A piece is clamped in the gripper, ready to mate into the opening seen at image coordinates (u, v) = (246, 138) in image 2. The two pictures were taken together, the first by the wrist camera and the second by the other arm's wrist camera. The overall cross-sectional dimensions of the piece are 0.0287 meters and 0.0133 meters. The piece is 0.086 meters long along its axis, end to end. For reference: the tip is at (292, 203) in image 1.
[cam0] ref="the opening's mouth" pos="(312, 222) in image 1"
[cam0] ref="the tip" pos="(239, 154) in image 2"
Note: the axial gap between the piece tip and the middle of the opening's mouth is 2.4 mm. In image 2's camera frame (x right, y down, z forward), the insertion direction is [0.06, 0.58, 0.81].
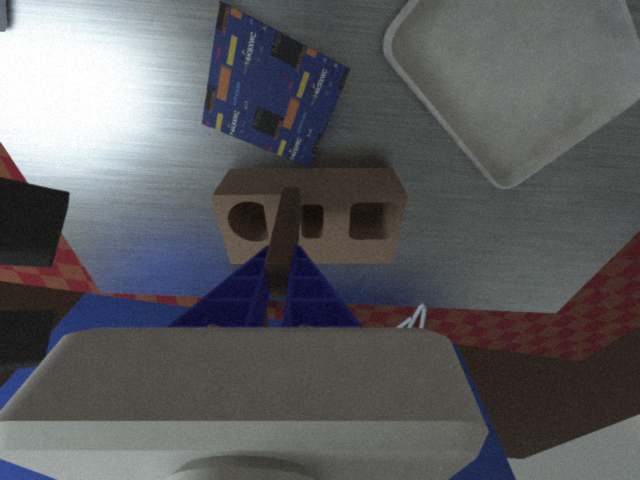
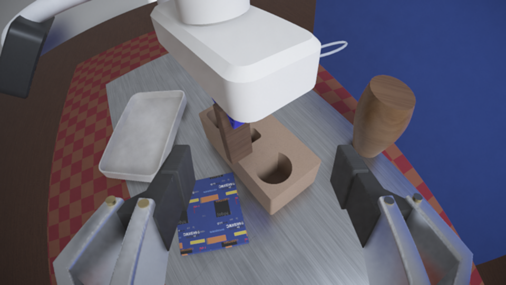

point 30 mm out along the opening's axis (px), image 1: (311, 244)
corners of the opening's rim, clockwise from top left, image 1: (299, 204), (323, 204), (323, 238), (301, 238)
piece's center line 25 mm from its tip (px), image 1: (289, 220)
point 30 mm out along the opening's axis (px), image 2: (244, 122)
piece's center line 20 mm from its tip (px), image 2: (237, 144)
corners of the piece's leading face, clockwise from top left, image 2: (227, 157), (246, 145), (252, 152), (232, 164)
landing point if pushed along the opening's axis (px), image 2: (240, 155)
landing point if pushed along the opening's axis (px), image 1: (292, 201)
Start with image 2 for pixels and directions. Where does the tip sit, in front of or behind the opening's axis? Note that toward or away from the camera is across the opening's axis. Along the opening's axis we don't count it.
in front
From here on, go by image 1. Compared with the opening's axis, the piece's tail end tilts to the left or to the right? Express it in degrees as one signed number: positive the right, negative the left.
0
